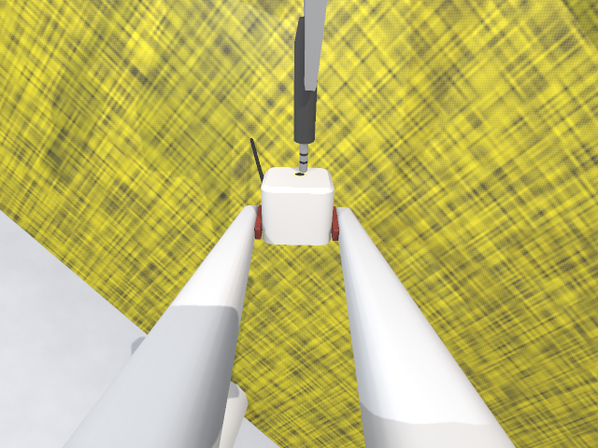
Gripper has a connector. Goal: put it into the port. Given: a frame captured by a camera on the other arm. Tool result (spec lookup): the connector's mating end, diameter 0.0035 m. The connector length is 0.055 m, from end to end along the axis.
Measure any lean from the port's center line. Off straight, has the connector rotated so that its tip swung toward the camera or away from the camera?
Away from the camera
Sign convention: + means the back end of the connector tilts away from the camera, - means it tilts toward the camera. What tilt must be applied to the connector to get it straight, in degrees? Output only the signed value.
+11
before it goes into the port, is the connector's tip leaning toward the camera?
no
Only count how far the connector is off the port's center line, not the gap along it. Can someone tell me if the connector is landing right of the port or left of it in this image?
It's landing right of it.
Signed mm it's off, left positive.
-1.4 mm
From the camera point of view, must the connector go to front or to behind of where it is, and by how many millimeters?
To front, 3.2 mm
